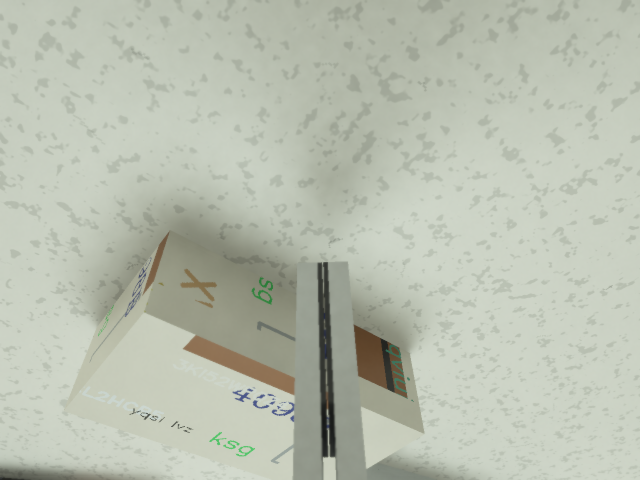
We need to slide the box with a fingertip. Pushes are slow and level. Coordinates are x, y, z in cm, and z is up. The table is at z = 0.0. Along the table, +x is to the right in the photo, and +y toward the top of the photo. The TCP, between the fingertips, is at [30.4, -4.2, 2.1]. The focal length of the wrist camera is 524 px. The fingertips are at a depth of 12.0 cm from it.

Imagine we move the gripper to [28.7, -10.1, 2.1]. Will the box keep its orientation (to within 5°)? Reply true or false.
false
